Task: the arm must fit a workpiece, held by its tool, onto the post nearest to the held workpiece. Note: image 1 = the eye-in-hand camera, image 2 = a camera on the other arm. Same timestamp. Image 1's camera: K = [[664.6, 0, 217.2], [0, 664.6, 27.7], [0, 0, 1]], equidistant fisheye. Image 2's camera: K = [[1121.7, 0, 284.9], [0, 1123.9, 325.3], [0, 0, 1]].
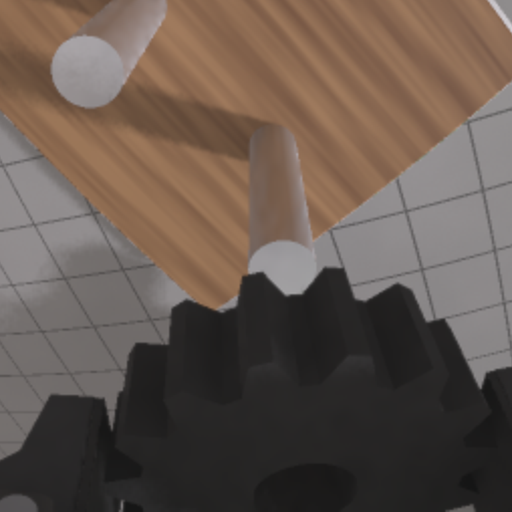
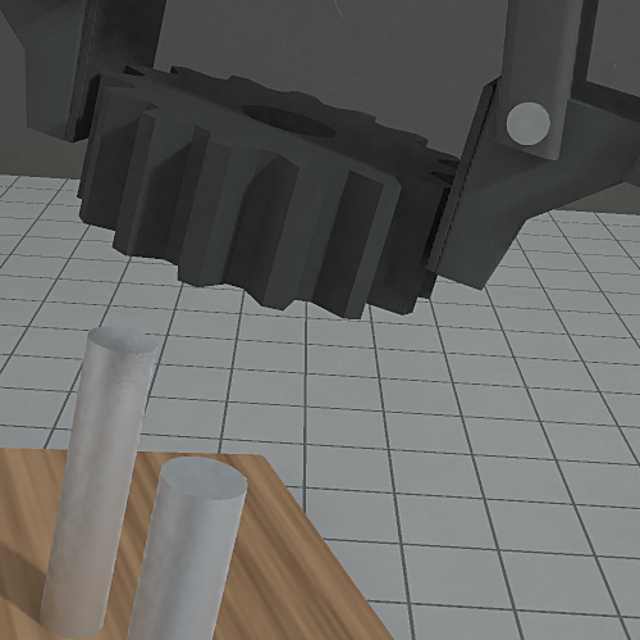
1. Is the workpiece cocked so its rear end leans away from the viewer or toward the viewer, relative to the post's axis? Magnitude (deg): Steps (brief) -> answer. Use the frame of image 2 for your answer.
If it were straight, the workpiece would be seen about 75° from end-on
It's seen about 73° from end-on
Its rear end leans 75 - 73 = 2° toward the viewer, so its leading end points away from the viewer
So: Toward, 2°
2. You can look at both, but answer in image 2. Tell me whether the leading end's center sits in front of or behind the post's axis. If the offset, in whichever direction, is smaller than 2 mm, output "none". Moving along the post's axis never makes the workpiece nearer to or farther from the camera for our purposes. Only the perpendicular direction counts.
none
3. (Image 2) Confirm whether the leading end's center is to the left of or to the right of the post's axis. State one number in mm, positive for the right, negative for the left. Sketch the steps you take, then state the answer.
Leading end at [256, 240], post at [204, 477]
Gap along the axis ≈ 35.4 mm
Pushed straight on, it lands at [205, 477]
Its miss has a component of 0.6 px to the right
Scale that way ≈ 7.07 px/mm
Offset = 0.6 / 7.07 = 0.1 mm
So: 0.1
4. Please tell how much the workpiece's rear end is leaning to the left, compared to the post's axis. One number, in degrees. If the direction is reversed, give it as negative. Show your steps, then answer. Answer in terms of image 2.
Leading end at [256, 240]
10 mm back along its center line: [276, 168]
If it were straight, that would be at [272, 166]
The difference has a component of 3.5 px to the right
At about 7.79 px/mm, that's 3.5 / 7.79 = 0.4 mm
Its rear end leans asin(0.4 / 10) = 2° that way, so its leading end points to the left
So: -2
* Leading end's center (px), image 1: [292, 403]
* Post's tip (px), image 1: [282, 269]
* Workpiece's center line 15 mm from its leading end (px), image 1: [304, 486]
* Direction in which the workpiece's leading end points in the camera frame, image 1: [-0.01, -0.24, 0.97]
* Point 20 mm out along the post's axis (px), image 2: [232, 347]
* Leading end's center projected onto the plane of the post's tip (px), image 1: [283, 269]
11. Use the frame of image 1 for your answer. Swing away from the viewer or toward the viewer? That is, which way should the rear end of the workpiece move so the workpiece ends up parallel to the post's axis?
Toward
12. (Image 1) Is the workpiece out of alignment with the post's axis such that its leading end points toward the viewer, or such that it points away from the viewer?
Toward
